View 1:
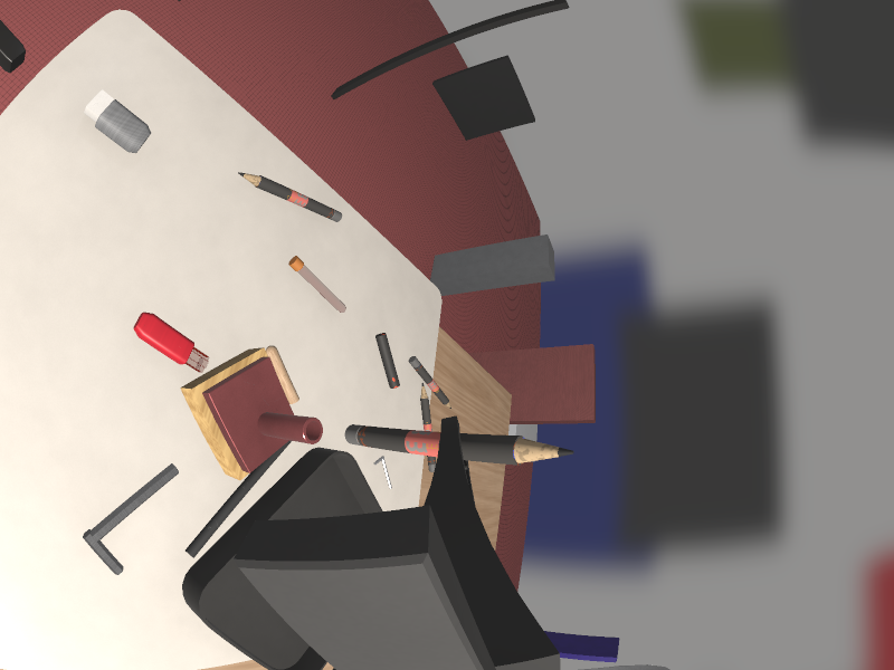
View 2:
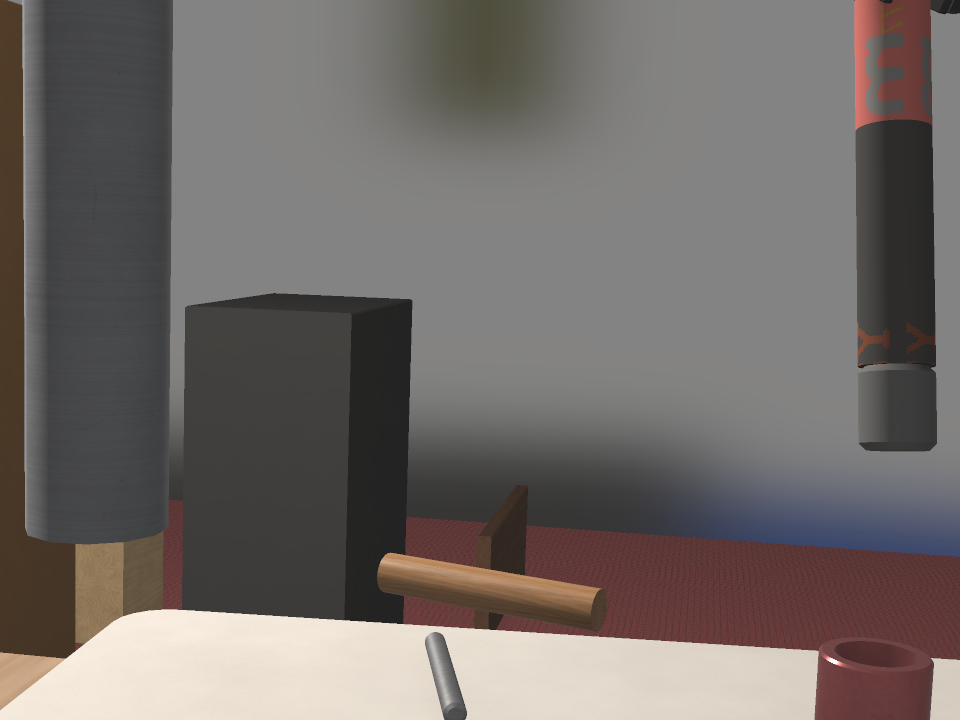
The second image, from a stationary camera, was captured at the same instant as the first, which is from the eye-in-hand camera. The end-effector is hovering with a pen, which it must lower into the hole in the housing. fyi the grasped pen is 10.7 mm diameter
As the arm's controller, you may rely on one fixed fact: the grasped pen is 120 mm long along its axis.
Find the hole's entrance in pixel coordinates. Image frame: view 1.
(313, 430)

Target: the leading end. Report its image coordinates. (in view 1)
(351, 434)

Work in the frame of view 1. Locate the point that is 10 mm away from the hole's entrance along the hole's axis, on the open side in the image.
(324, 432)

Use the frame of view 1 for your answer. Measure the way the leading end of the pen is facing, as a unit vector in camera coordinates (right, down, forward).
[-0.77, 0.12, 0.63]

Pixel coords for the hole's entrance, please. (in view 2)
(875, 653)

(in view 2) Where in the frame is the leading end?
(897, 450)

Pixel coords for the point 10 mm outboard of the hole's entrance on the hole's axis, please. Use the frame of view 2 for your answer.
(880, 586)

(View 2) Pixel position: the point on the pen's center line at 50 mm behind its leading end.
(893, 106)

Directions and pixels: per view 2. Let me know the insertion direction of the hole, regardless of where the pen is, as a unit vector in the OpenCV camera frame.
[-0.03, 0.99, 0.10]

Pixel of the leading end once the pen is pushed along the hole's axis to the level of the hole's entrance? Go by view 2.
(883, 656)

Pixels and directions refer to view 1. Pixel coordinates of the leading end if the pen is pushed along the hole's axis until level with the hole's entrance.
(314, 429)

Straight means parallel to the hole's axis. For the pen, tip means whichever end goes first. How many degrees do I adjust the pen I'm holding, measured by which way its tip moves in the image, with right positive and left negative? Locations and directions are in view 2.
-4°

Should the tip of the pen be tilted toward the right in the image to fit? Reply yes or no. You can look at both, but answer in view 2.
no

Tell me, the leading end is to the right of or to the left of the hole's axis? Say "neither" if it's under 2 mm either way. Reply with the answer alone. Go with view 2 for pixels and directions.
neither

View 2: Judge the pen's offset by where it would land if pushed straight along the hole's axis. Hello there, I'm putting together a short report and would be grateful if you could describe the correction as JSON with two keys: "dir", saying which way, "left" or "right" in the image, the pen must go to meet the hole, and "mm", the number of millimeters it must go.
{"dir": "left", "mm": 1}

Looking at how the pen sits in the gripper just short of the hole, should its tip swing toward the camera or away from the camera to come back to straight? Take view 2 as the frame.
Its tip should swing 11° away from the camera.

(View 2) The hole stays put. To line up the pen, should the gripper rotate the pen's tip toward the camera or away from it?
Rotate the tip 11° away from the camera.

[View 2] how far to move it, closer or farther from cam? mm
farther, 1 mm

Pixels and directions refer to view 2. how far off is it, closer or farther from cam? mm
closer, 1 mm
